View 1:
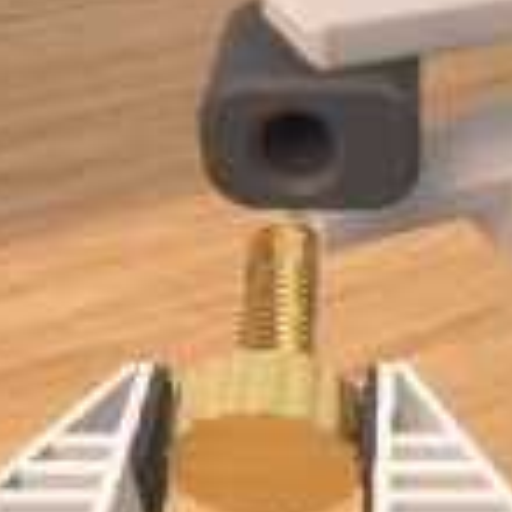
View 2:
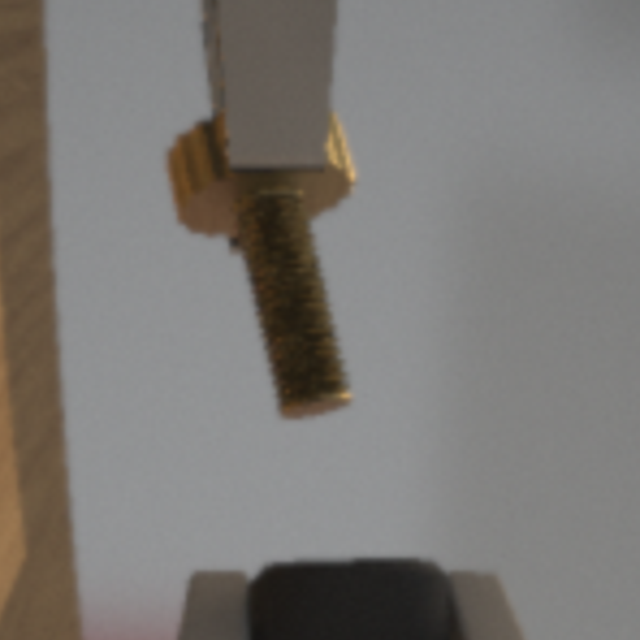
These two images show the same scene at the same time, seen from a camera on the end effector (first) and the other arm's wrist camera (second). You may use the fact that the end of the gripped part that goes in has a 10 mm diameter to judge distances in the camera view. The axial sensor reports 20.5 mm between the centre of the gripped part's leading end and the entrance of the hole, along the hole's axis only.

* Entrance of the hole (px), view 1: (296, 152)
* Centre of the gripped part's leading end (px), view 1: (285, 241)
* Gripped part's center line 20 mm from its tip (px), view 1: (275, 352)
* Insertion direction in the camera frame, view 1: [0.00, -0.68, 0.73]
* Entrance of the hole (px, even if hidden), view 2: (338, 569)
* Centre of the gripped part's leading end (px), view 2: (316, 409)
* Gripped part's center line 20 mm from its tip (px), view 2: (282, 264)
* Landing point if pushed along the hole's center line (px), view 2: (321, 569)
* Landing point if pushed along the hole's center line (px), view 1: (296, 164)
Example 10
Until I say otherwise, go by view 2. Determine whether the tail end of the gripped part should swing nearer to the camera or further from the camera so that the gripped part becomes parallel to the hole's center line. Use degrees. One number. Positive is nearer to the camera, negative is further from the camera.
-1
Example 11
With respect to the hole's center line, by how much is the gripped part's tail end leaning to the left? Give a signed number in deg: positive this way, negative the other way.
11
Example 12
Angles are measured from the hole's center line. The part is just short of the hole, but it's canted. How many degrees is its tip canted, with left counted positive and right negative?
-11°
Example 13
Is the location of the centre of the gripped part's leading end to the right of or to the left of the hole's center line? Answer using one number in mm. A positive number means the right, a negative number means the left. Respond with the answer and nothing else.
-2
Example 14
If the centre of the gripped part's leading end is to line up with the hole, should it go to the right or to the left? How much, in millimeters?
2 mm right
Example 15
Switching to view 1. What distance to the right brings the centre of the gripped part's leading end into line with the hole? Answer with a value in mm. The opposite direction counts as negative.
0
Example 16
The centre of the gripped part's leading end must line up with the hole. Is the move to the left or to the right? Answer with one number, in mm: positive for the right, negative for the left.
0
